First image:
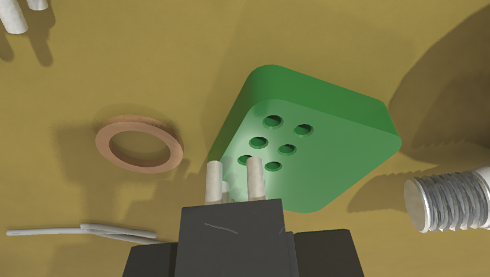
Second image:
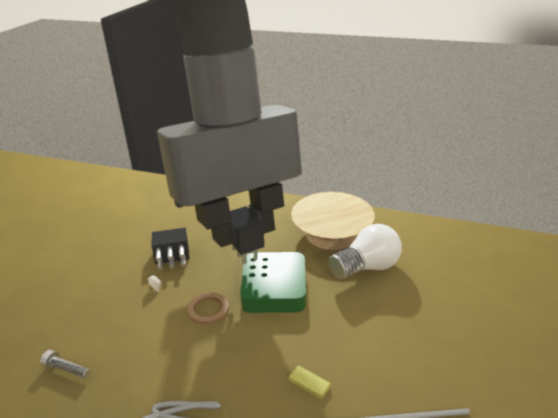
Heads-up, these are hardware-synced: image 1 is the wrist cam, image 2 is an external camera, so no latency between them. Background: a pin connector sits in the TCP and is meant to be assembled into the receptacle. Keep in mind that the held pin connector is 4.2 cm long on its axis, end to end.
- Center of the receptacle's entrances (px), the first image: (273, 146)
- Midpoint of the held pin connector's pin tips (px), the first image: (240, 183)
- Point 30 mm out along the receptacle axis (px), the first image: (279, 221)
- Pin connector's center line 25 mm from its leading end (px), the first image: (242, 261)
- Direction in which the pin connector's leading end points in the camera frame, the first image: [-0.03, -0.78, 0.62]
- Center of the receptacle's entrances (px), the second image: (258, 267)
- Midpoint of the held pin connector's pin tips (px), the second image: (244, 253)
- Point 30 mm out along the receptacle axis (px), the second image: (257, 243)
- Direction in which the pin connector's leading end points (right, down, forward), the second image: [0.00, 0.84, 0.54]
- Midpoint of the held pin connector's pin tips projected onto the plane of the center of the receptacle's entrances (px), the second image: (246, 268)
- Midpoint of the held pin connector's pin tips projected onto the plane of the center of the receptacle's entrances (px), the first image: (240, 140)

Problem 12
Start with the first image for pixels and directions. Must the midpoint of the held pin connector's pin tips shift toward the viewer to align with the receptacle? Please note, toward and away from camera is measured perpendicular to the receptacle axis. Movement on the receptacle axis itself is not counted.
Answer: No

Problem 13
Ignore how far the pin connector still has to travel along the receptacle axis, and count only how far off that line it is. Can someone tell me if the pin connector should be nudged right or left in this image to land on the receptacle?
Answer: It should be nudged right.

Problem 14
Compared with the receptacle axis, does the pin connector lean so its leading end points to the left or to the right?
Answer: Left

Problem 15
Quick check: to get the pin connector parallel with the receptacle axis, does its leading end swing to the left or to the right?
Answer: Right

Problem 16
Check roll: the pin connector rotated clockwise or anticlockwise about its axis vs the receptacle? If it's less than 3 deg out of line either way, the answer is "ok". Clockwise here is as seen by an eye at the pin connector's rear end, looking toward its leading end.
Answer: Anticlockwise
